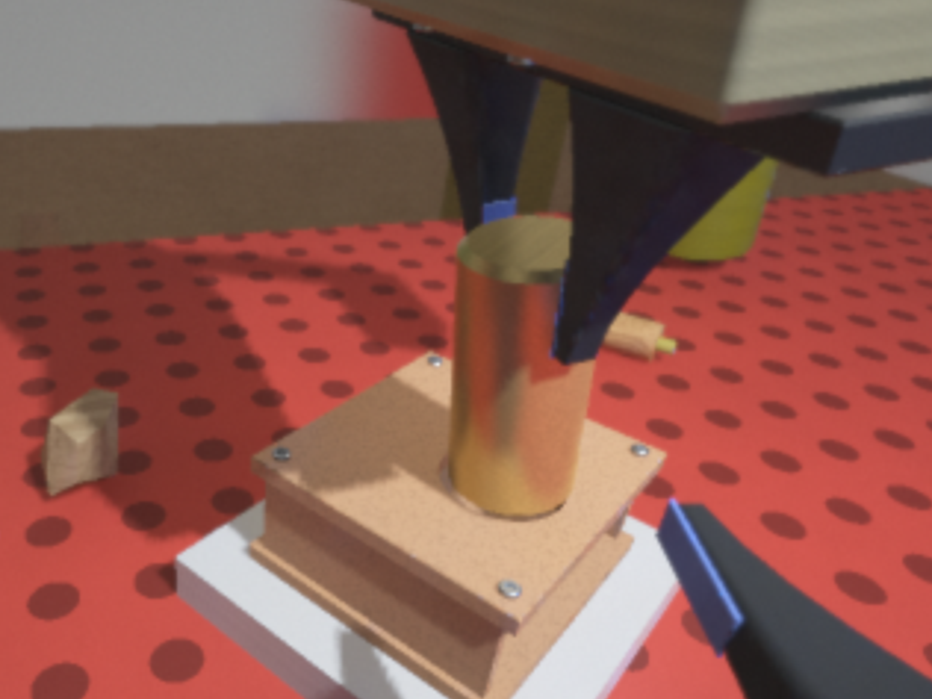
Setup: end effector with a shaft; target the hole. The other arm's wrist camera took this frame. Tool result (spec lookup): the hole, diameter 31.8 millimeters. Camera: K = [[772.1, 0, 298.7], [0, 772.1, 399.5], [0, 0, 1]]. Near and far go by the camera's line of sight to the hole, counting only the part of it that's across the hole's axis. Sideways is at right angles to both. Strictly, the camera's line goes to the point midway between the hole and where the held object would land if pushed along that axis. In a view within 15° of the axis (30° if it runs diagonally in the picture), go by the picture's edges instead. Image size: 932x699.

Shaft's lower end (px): [509, 478]
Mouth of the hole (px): [502, 479]
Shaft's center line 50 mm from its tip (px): [528, 295]
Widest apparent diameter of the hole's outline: 132 px
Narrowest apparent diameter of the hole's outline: 75 px
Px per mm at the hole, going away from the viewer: 2.4
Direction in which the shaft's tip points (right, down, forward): [0.08, 0.82, 0.57]
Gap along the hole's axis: 3.1 mm
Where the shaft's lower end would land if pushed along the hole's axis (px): [507, 488]
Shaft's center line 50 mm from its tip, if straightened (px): [556, 290]
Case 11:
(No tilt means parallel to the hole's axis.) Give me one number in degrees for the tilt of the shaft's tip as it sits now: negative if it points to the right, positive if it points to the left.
-6.0°
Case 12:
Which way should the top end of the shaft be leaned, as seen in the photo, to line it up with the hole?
Right
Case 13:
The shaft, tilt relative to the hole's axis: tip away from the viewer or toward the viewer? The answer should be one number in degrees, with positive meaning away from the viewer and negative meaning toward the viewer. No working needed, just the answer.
5.0
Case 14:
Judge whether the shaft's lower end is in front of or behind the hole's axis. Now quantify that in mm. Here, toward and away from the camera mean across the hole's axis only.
In front, 3.3 mm
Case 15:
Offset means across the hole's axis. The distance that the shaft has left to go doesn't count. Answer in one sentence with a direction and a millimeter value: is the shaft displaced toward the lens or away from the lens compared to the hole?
It is displaced 3.3 mm toward the lens.
